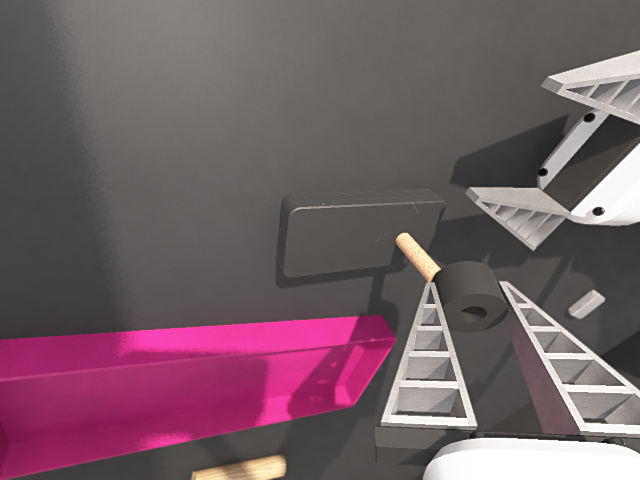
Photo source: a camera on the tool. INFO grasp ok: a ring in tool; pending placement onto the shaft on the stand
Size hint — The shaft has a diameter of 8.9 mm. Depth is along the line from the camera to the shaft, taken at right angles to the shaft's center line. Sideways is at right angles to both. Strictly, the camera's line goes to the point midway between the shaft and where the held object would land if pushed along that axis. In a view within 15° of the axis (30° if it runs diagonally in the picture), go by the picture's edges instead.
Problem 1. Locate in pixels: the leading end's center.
[461, 281]
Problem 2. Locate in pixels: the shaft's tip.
[436, 278]
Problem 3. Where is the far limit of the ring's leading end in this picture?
[472, 297]
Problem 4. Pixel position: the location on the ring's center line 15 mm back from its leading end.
[469, 306]
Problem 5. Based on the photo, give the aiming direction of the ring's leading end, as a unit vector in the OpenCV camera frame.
[0.08, -0.66, 0.75]
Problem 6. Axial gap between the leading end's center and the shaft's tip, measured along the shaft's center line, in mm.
5.8 mm
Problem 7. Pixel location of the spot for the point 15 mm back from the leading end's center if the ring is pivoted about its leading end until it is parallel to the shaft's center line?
[482, 303]
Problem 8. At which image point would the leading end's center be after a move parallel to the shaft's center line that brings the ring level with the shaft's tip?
[454, 273]
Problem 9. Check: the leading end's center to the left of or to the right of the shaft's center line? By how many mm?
Right, 7.9 mm
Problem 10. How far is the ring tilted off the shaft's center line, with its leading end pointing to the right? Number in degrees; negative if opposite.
19
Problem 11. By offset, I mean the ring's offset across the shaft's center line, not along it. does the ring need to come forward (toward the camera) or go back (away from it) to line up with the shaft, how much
forward, 6.9 mm
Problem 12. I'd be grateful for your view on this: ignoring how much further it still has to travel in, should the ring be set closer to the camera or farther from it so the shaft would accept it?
closer
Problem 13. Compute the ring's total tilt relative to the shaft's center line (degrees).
24 deg
